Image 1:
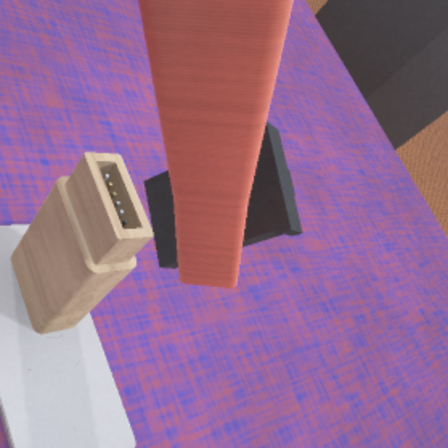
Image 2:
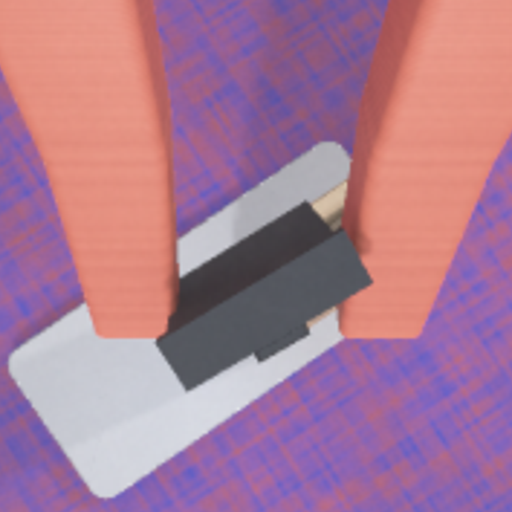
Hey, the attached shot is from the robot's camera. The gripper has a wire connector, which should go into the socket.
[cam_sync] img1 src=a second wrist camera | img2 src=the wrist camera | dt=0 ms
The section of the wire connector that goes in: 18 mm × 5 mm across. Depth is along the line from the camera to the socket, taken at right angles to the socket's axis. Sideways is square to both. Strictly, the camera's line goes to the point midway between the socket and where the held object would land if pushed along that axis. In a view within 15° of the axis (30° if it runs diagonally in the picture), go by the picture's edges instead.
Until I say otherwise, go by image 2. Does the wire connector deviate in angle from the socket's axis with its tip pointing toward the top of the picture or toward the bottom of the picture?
Up

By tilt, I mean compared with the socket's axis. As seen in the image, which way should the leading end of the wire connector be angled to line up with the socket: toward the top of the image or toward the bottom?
bottom

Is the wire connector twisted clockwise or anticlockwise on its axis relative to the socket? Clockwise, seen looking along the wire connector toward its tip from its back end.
Clockwise

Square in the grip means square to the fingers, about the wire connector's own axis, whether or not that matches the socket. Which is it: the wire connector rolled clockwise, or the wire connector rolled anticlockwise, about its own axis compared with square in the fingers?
Anticlockwise

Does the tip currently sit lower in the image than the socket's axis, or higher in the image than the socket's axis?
Lower

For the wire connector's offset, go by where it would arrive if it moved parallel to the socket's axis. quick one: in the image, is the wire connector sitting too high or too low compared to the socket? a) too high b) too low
b

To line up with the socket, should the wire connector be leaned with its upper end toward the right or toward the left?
Its upper end should be leaned toward the right.
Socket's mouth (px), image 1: [119, 194]
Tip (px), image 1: [158, 225]
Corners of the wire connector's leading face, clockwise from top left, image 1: [142, 181], [157, 186], [173, 269], [158, 268]
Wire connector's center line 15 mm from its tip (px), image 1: [221, 201]
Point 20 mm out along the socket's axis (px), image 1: [164, 137]
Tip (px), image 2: [250, 258]
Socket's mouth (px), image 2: [347, 227]
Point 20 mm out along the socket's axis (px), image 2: [381, 183]
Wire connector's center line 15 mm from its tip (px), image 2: [256, 284]
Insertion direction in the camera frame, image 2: [-0.04, 0.03, 1.00]
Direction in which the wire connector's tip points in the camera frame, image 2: [0.00, -0.34, 0.94]
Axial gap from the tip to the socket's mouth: 11 mm
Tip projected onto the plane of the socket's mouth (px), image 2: [244, 275]
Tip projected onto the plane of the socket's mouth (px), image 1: [133, 251]
